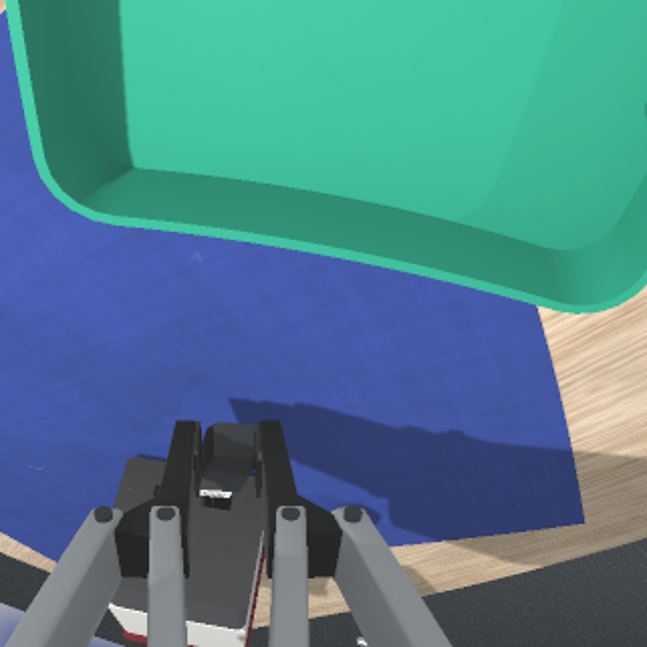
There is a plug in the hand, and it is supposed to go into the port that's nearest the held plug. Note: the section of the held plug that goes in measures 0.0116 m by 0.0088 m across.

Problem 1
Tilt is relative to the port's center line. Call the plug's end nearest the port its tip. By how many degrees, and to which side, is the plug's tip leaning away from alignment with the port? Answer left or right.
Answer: 10 degrees, left
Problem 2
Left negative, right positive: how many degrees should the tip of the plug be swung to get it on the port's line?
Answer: 10°
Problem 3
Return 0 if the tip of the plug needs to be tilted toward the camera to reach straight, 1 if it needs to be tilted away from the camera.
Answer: 0
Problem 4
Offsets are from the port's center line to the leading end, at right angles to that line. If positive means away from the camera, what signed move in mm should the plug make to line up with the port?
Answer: +4.6 mm
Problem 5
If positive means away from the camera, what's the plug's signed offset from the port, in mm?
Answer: -4.6 mm
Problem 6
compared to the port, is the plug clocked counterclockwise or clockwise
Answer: counterclockwise
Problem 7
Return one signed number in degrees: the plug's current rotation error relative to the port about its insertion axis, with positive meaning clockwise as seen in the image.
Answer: -10
